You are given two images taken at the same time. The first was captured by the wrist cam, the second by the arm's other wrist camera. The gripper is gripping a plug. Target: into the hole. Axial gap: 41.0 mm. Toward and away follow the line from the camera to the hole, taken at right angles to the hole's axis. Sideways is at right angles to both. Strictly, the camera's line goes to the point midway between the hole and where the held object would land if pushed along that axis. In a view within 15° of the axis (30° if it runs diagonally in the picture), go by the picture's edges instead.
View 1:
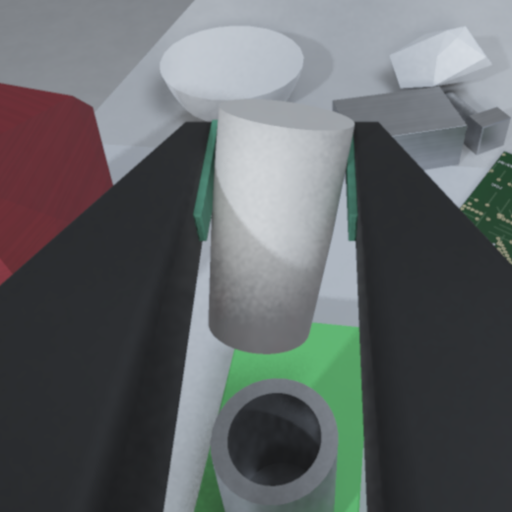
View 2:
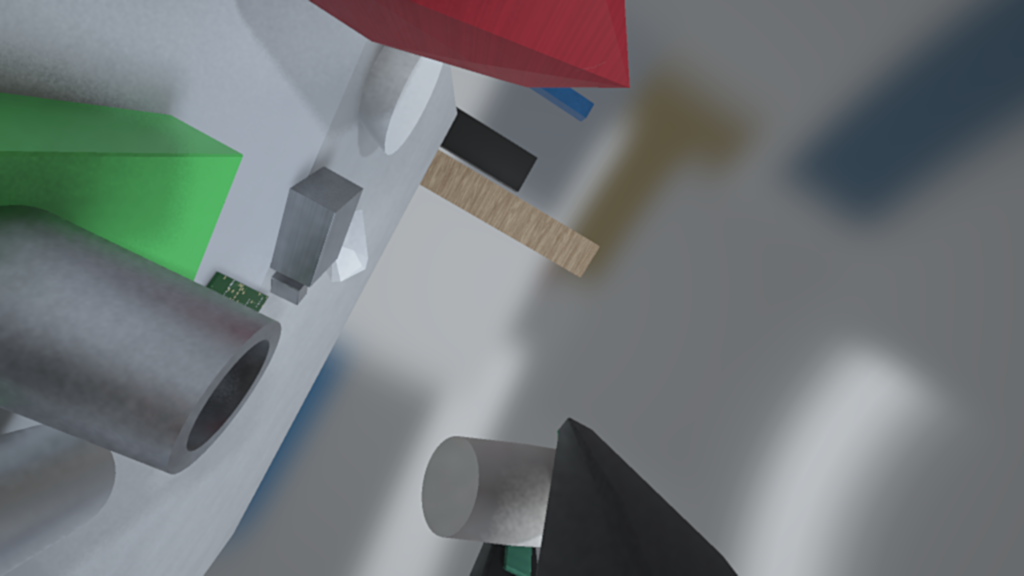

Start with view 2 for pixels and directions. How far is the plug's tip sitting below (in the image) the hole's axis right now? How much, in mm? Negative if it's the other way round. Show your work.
Tip at [448, 483], hole at [232, 392]
Gap along the axis ≈ 41.0 mm
Pushed straight in, it lands at [233, 389]
Its miss has a component of 3.8 px up in the image
Scale that way ≈ 6.7 px/mm
Offset = 3.8 / 6.7 = 0.6 mm
Answer: -0.6
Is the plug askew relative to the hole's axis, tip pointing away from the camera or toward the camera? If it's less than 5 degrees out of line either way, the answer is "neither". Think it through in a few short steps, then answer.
If it were straight, the plug would be seen about 104° from end-on
It's seen about 127° from end-on
Its rear end leans 127 - 104 = 23° away from the camera, so its tip points toward the camera
Answer: toward
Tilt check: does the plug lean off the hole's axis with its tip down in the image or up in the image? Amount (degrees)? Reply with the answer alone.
12 degrees down
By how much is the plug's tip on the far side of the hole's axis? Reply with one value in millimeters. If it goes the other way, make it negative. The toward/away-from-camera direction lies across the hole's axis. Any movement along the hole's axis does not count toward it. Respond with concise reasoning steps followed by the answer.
View 2: tip at [448, 483], hole at [232, 392]
View 1: tip at [259, 324], hole at [274, 436]
Let g be the gap along the axis, d the offset away from view 2's camera, and s the offset downward in view 2
s ≈ -0.6 mm
In view 2 it looks 39.8 mm out along the axis: 0.98 g + 0.22 d = 39.8
In view 1 it looks -0.8 mm across the axis (right is positive): 0.82 d + 0.57 s = -0.8
Solving: g = 40.7 mm, d = -0.6 mm
Answer: -0.6
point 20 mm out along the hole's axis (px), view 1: [270, 388]
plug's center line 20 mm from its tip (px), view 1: [274, 214]
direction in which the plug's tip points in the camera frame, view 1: [-0.14, 0.95, 0.27]
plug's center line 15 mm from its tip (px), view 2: [506, 490]
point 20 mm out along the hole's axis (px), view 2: [342, 440]
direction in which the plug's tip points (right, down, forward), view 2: [-0.71, -0.37, -0.60]
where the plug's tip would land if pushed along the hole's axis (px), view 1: [270, 436]
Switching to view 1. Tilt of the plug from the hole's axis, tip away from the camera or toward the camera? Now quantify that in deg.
24 degrees toward
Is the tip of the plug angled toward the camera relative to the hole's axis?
yes
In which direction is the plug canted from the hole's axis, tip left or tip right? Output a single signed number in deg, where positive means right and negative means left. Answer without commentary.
-12
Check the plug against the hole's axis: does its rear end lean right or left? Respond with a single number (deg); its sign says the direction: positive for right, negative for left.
12
